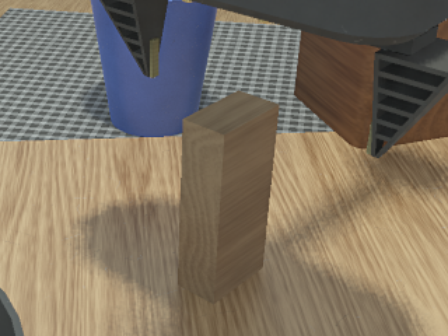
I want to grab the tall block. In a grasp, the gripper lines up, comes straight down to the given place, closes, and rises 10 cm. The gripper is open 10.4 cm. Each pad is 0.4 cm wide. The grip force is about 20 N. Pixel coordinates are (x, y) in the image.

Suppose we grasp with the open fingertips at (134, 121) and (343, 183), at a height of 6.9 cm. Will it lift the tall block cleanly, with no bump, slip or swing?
Yes
